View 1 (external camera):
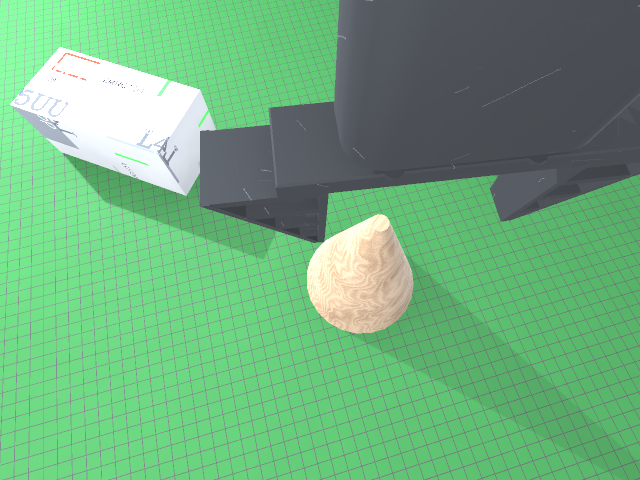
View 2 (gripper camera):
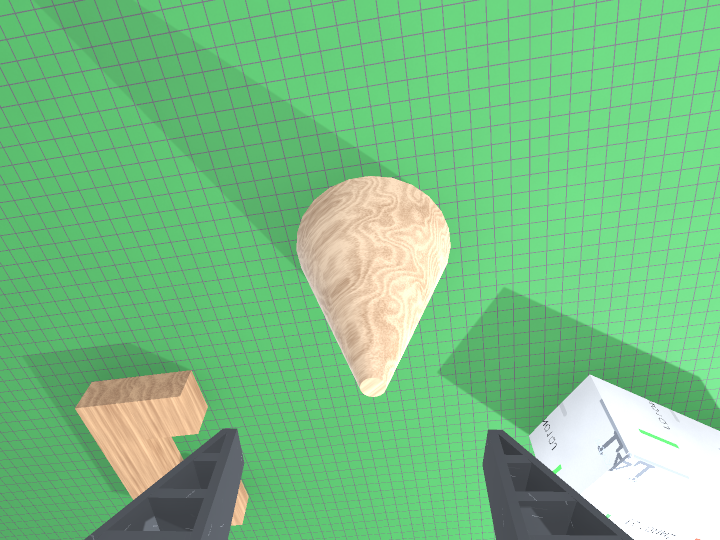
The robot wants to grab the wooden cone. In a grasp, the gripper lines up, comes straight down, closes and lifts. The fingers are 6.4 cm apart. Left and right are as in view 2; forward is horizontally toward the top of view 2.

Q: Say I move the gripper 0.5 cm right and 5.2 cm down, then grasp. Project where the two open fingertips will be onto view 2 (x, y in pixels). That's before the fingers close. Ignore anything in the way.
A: [288, 324] and [473, 323]

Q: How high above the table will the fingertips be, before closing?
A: 7.8 cm

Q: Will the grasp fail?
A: Yes.
